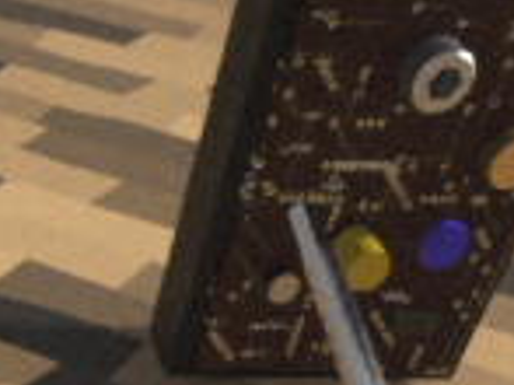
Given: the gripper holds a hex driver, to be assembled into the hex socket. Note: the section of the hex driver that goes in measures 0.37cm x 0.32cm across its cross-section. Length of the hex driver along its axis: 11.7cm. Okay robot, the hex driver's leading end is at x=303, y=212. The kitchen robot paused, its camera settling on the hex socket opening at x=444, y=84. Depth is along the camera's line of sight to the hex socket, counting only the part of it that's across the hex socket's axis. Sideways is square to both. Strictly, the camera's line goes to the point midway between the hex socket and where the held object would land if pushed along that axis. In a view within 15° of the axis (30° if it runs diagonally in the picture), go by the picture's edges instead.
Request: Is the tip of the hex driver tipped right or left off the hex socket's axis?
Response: right
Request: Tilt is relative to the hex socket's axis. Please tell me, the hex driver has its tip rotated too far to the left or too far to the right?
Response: Too far to the right.
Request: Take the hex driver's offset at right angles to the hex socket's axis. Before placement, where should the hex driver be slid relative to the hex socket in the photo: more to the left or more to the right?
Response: It should be slid more to the right.
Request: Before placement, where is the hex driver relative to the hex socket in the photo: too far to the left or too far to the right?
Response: It's too far to the left.
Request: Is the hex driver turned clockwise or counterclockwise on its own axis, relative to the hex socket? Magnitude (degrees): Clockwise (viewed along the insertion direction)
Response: Unclear from this view: probably between 10° clockwise and 21° counterclockwise. I'd look again from closer, or from another side.
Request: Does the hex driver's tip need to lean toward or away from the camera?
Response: It needs to lean away from the camera.
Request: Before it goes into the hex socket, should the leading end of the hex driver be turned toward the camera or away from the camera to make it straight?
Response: away
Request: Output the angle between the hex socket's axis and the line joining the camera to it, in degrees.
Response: 31°
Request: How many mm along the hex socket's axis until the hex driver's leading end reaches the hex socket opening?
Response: 8.8 mm
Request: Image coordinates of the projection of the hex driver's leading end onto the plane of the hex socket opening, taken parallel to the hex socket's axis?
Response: x=284, y=180
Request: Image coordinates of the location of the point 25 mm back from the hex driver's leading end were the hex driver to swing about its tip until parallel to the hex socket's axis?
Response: x=367, y=318
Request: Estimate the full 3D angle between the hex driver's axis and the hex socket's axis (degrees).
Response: 7°
